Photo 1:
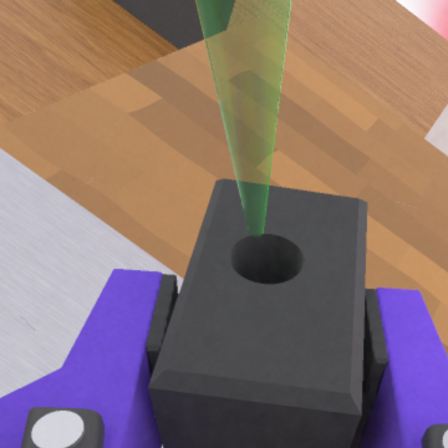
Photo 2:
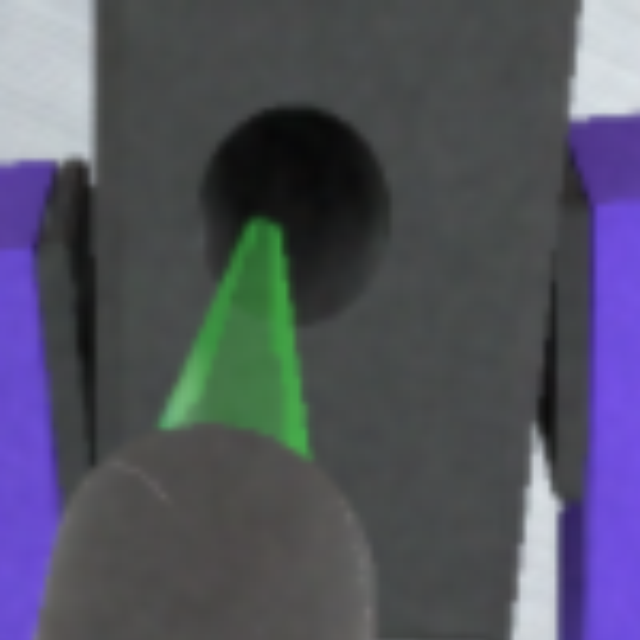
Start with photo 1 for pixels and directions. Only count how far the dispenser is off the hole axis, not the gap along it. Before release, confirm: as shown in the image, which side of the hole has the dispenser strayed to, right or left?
Left
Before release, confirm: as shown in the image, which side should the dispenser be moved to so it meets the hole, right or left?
Right
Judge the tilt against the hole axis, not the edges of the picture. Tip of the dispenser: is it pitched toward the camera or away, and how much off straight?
Away, 5°
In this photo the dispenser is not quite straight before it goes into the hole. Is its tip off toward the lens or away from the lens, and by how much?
Away from the lens, 5°
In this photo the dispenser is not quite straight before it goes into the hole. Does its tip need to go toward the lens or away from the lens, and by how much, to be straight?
Toward the lens, 5°
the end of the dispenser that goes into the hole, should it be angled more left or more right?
left
